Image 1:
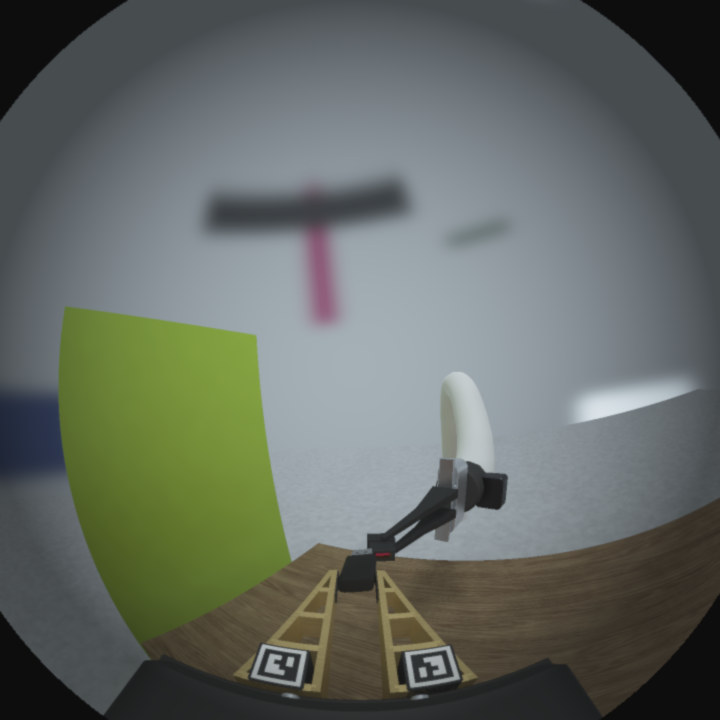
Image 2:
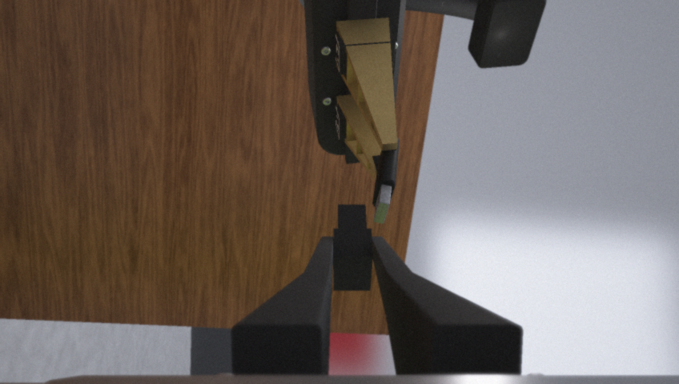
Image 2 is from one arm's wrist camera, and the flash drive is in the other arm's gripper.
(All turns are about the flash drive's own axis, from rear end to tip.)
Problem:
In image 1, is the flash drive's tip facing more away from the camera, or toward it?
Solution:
Away

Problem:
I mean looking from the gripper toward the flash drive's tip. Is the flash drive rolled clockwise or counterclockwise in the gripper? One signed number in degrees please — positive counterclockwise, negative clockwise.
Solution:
+9

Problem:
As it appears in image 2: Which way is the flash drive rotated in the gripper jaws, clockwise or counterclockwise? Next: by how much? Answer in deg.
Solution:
Clockwise, 9°
